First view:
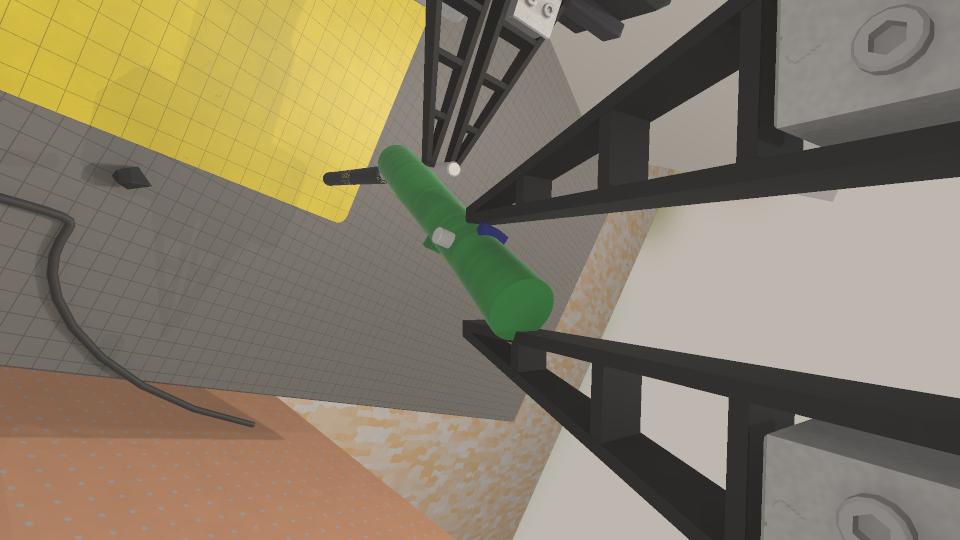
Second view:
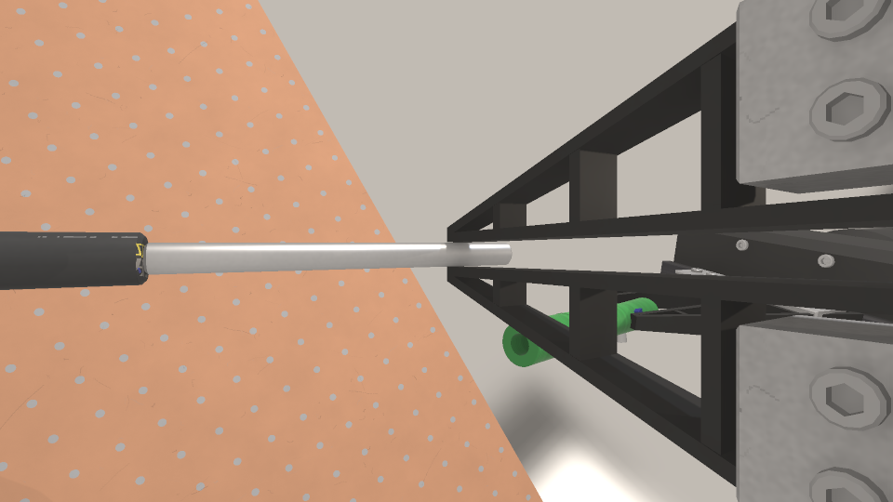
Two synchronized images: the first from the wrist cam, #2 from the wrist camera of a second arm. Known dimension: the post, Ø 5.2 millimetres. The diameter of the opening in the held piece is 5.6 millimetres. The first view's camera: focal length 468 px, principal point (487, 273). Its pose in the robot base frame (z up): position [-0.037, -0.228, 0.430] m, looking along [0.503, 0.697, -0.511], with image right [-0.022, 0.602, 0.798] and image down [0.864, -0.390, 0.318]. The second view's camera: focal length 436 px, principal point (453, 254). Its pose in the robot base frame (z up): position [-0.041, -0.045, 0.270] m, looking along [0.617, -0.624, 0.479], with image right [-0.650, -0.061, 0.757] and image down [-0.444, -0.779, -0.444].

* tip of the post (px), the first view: (454, 169)
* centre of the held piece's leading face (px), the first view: (396, 163)
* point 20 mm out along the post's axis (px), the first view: (484, 166)
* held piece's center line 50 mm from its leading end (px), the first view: (451, 228)
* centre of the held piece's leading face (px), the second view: (519, 344)
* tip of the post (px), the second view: (506, 253)
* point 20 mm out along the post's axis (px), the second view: (573, 252)
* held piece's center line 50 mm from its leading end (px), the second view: (605, 322)
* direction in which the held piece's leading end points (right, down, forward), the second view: [-0.69, 0.00, -0.72]
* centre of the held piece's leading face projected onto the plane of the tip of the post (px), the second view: (492, 347)
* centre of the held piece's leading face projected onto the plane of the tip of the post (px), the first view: (387, 164)
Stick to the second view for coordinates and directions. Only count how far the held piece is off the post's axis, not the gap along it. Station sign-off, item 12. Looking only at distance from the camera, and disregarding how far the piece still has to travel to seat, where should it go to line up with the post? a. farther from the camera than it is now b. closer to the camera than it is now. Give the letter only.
b
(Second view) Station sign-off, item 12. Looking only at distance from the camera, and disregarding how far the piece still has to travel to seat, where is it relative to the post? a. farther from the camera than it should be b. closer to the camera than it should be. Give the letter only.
a
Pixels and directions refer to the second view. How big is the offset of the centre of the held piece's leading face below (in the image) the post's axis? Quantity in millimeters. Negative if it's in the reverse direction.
22
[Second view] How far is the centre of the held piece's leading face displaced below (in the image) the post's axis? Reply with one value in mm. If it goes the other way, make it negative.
22
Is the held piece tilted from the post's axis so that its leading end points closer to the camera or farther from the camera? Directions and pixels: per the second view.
closer
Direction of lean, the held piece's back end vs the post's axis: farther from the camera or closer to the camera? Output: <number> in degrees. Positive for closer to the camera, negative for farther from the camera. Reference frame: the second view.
-20
